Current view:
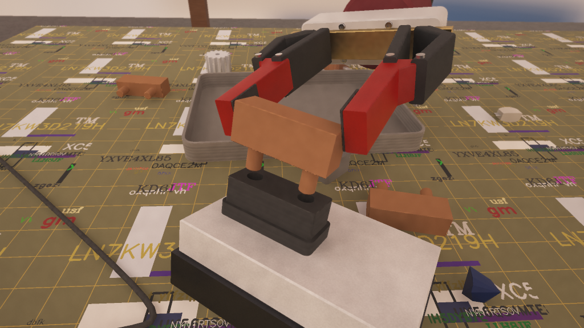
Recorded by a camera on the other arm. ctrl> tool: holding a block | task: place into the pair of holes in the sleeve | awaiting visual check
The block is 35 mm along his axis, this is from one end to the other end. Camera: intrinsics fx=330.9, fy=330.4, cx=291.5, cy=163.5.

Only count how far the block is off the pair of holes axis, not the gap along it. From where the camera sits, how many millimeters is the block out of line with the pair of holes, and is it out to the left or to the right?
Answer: 1.0 mm, to the left
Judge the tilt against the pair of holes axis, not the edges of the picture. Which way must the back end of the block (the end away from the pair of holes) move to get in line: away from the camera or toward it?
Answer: Away from the camera
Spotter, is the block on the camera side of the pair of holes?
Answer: Yes
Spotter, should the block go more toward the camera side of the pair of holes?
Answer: No
